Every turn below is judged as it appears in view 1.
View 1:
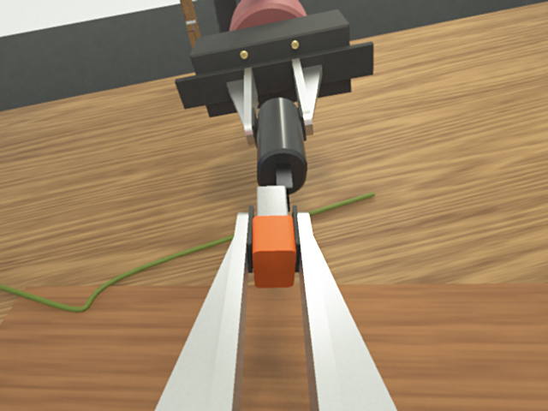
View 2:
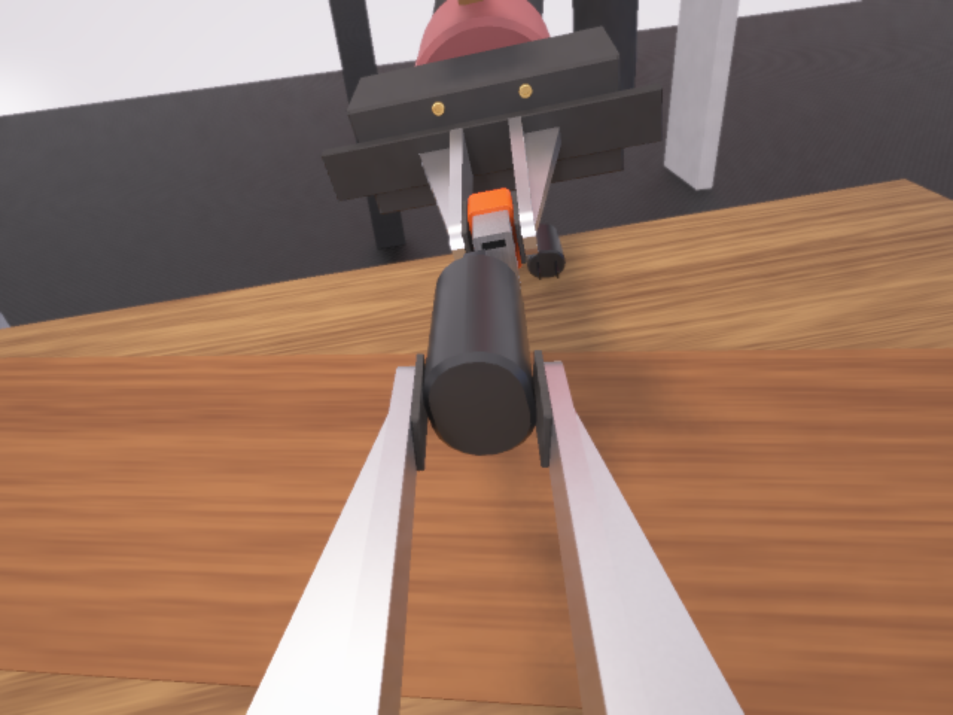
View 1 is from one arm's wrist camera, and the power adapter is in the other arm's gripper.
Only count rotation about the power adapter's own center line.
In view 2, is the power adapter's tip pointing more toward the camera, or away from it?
Away
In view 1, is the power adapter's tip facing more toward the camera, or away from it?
Toward
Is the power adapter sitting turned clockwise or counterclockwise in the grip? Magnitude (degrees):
Clockwise, 12°
